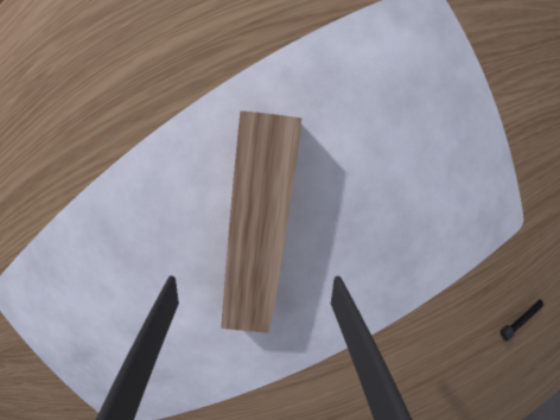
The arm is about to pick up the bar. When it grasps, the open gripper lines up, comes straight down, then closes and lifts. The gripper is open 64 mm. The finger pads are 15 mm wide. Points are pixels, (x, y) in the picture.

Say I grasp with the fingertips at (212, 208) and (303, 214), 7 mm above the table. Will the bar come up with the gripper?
Yes
